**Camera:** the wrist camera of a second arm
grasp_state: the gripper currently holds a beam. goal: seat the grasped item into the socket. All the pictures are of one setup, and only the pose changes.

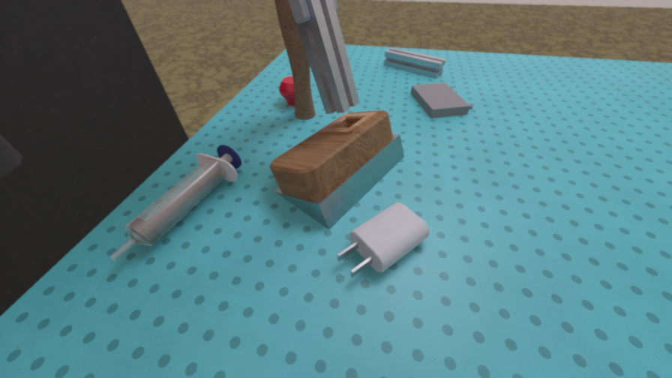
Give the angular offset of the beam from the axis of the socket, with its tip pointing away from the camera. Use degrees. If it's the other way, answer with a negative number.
0

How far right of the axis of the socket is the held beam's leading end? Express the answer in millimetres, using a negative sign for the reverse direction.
0.0
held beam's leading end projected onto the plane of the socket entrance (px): (346, 121)
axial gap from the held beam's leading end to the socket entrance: 11.4 mm

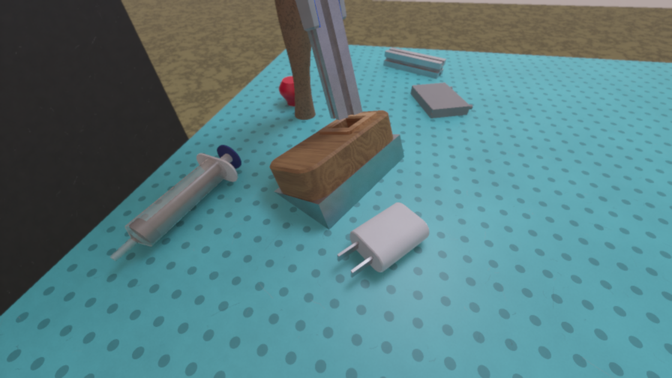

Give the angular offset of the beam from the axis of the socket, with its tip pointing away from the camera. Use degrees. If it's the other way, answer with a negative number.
-5

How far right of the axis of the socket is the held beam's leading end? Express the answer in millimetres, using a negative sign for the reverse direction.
1.1
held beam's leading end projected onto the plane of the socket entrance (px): (348, 122)
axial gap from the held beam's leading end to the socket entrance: 6.0 mm

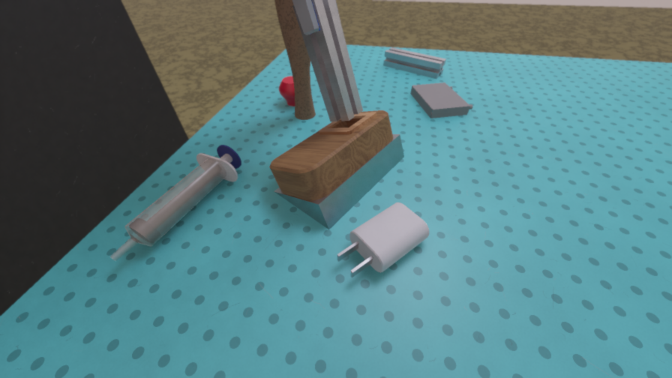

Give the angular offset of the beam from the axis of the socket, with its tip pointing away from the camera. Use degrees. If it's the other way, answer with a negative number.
0

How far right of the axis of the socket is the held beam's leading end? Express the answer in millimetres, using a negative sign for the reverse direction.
1.3
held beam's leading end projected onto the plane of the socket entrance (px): (347, 120)
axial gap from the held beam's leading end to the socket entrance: 3.7 mm

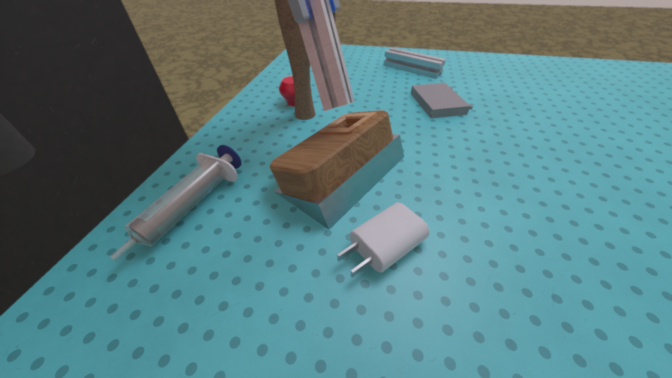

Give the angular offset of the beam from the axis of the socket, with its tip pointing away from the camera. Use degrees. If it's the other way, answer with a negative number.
-12

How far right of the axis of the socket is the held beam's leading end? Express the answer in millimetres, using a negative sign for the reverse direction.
-1.8
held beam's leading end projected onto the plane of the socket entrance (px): (344, 122)
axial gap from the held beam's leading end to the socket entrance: 13.9 mm

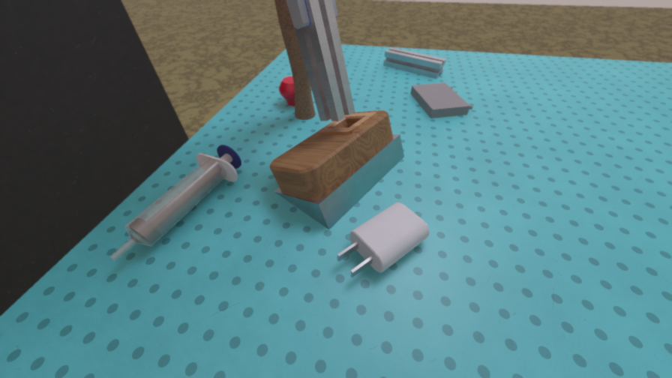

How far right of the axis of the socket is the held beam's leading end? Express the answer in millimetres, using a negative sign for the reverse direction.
-5.6
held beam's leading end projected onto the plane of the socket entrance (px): (340, 126)
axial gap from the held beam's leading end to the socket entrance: 8.1 mm

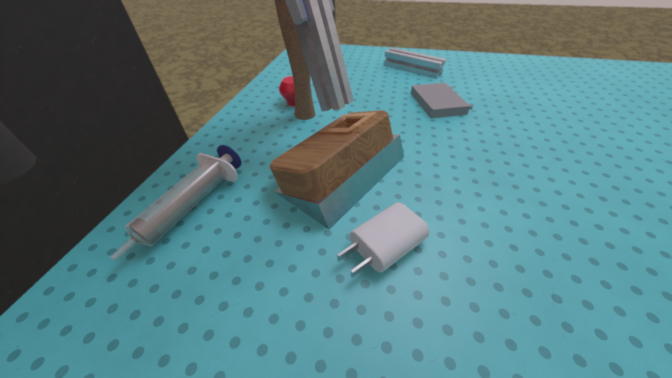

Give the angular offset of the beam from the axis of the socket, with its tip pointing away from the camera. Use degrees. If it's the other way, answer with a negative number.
0

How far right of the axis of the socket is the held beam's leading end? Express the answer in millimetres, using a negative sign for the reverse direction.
-3.4
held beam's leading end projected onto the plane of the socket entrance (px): (341, 119)
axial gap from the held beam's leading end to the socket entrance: 12.0 mm

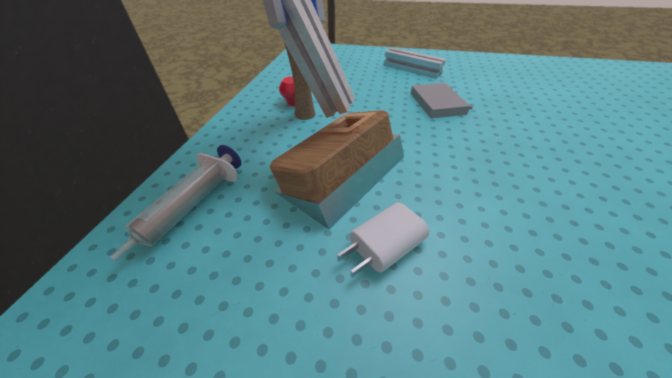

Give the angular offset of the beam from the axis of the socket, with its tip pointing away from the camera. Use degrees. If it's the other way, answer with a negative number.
9

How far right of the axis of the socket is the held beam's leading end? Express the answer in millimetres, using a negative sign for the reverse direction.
-1.5
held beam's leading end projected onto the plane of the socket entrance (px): (344, 121)
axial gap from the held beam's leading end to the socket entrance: 11.6 mm

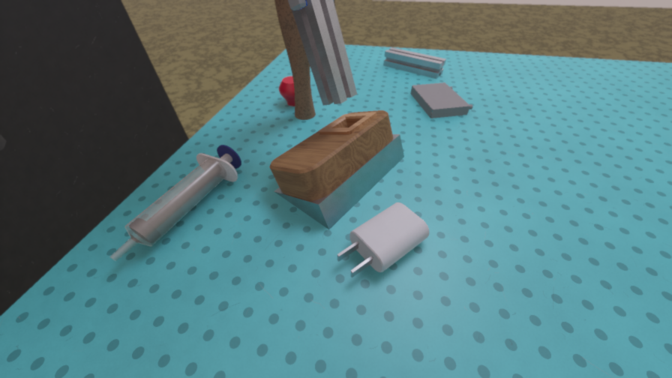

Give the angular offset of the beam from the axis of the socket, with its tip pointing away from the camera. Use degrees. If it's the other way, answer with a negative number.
0

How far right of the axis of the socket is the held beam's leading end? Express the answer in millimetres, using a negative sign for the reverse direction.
-0.2
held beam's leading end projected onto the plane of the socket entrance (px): (346, 121)
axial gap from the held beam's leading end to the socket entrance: 18.3 mm
